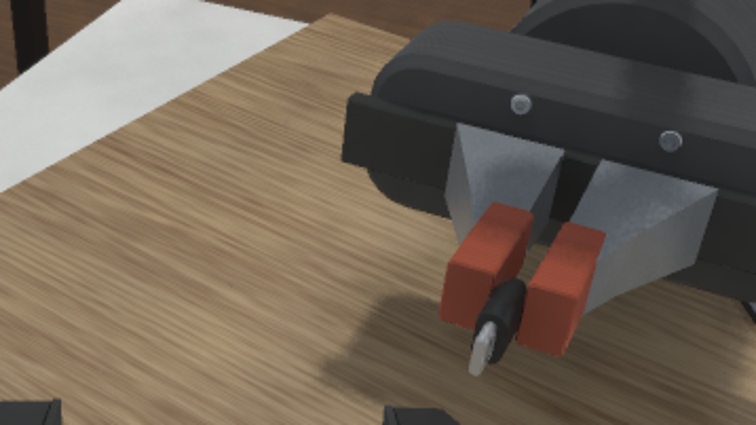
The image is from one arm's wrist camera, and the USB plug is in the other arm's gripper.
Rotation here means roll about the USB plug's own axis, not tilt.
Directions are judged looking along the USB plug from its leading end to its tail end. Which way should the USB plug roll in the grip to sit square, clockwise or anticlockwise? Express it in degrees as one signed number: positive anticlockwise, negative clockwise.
0
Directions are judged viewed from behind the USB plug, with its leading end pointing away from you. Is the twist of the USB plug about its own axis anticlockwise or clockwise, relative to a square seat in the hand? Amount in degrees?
0°
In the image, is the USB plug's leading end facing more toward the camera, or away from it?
Toward
